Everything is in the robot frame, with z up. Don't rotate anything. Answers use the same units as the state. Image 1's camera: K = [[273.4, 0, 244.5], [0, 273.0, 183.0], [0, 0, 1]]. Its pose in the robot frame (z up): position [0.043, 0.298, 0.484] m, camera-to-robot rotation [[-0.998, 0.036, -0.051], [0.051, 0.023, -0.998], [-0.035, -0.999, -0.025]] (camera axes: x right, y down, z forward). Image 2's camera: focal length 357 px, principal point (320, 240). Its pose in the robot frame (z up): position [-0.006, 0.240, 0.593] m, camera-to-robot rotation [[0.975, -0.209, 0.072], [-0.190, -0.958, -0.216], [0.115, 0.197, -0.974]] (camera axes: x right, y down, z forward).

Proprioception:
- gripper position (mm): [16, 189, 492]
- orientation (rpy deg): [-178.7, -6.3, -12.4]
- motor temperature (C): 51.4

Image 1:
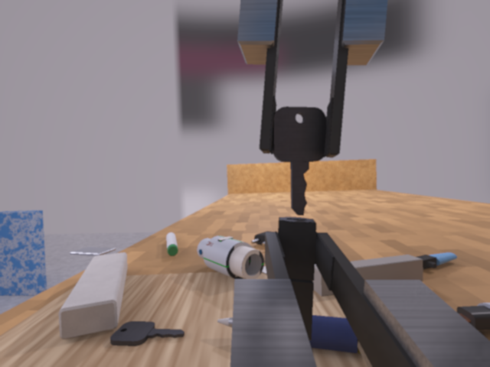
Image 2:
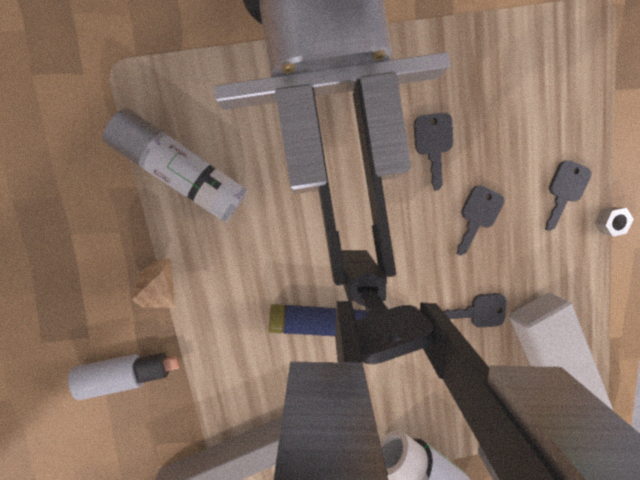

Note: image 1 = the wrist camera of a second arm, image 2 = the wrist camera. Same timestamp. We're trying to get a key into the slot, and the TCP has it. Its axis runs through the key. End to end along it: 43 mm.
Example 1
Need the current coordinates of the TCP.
[16, 189, 492]
